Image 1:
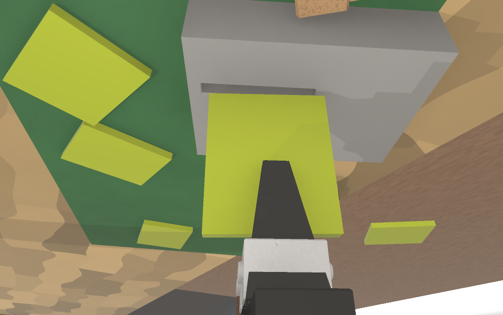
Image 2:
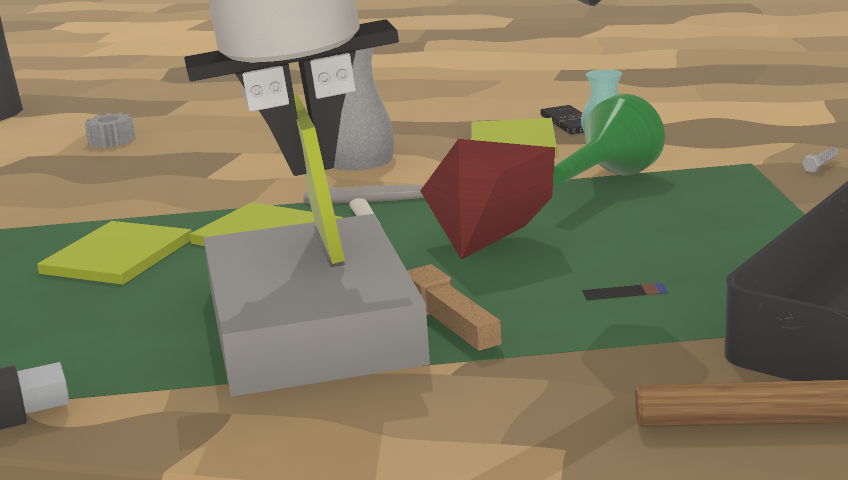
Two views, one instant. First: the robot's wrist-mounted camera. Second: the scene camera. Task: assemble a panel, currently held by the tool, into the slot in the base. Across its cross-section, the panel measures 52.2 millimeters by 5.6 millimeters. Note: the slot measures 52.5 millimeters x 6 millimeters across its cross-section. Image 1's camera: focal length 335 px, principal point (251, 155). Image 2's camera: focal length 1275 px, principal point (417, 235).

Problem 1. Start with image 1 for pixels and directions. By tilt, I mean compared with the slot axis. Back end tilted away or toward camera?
away
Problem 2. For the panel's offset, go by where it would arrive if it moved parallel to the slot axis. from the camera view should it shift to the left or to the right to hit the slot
to the left
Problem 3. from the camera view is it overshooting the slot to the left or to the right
to the right
